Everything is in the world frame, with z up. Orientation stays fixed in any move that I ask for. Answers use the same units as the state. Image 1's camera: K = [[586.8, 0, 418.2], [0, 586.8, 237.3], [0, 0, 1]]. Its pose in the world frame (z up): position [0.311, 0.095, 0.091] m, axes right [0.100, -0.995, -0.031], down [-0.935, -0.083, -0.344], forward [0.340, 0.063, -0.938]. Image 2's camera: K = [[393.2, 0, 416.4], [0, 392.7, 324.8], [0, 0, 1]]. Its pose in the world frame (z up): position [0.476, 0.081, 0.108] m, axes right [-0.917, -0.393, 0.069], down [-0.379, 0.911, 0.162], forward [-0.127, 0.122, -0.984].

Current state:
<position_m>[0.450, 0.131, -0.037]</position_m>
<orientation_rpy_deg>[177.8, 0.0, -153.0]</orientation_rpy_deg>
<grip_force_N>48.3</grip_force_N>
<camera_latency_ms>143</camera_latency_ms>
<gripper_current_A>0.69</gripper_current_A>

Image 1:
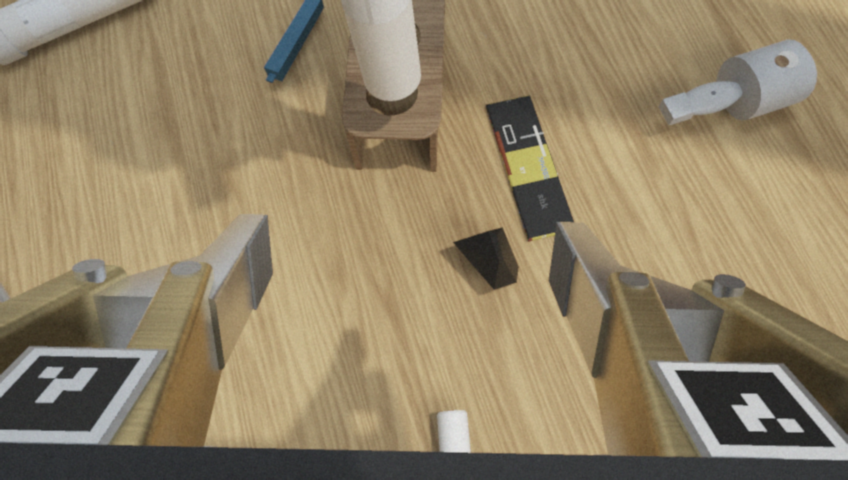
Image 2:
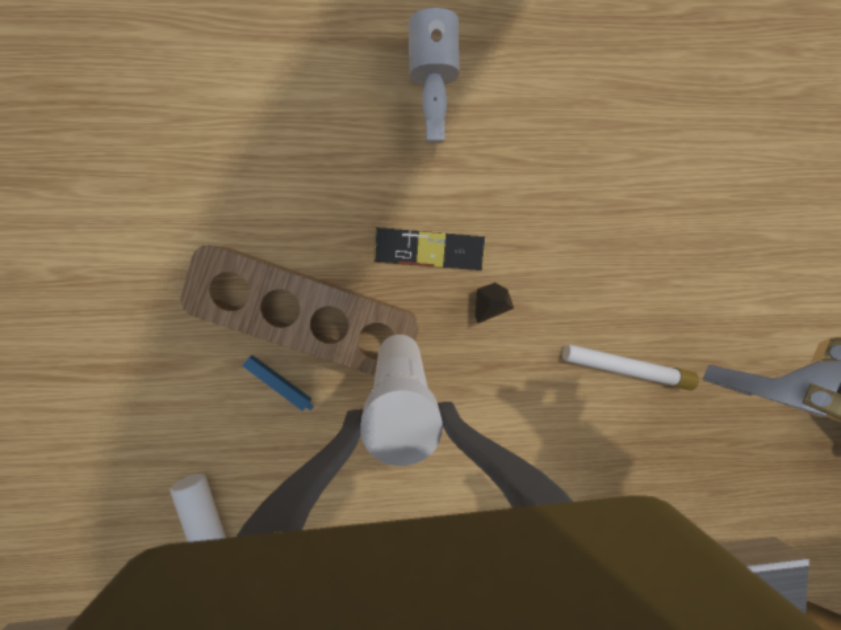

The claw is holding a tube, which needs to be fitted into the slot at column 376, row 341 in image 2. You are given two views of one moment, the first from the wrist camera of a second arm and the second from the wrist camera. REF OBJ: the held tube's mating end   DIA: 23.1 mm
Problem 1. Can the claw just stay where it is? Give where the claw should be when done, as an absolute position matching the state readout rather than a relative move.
[0.450, 0.131, -0.037]
